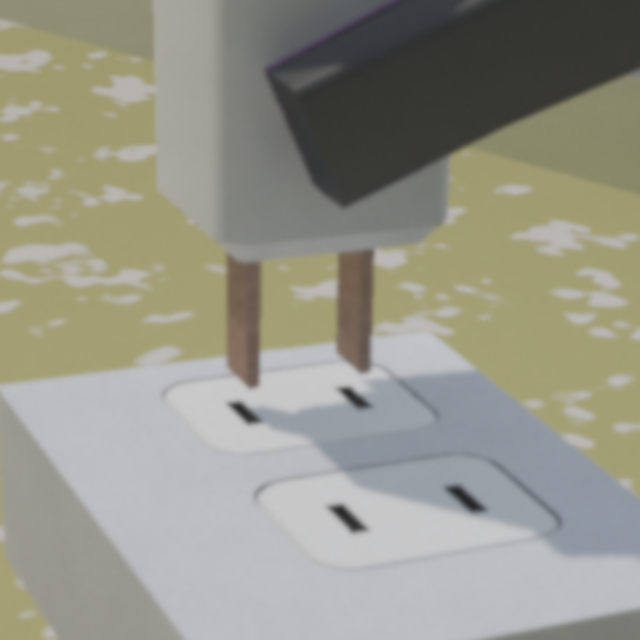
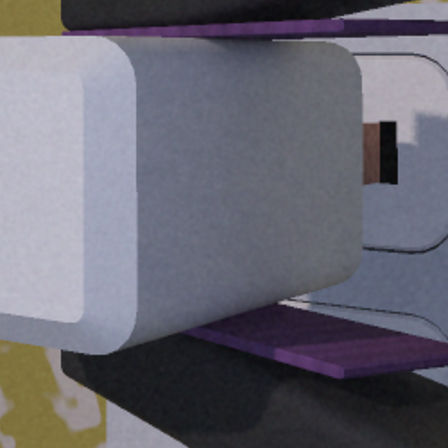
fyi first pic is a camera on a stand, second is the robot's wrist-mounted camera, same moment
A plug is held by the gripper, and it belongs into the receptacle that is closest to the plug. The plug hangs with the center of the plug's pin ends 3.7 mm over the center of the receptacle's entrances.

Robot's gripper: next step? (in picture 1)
It's lined up and straight, so slide it straight in.
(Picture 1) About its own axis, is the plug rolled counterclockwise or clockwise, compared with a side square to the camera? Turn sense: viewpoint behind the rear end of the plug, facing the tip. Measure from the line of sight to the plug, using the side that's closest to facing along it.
counterclockwise
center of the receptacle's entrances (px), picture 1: [299, 405]
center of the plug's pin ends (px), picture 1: [298, 372]
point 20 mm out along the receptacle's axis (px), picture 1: [302, 227]
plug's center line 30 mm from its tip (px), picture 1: [302, 96]
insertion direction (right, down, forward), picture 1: [-0.05, 0.89, 0.44]
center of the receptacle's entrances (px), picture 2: [330, 150]
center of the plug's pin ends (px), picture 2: [316, 149]
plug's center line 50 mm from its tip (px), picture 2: [57, 179]
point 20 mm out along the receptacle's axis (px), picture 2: [248, 159]
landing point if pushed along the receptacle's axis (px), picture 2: [330, 148]
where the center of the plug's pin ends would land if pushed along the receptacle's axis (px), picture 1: [298, 404]
